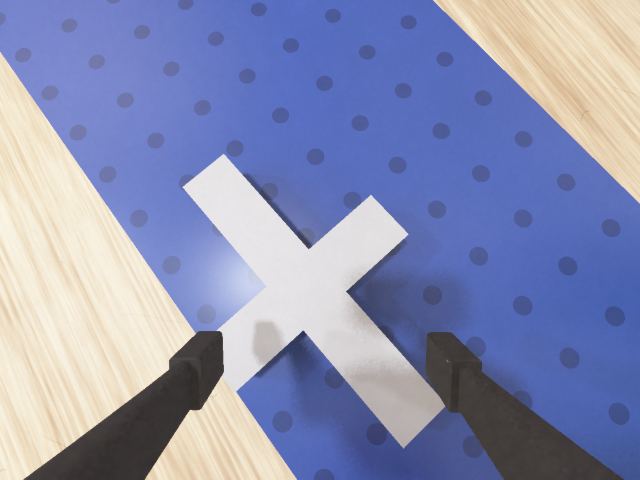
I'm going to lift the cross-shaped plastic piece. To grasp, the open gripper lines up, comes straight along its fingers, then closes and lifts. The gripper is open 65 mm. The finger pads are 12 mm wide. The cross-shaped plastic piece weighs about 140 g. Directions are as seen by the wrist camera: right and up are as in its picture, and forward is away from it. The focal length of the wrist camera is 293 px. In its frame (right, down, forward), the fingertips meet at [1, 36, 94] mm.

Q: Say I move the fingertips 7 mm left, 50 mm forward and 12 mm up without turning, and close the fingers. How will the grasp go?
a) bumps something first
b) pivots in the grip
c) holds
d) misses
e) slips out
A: c
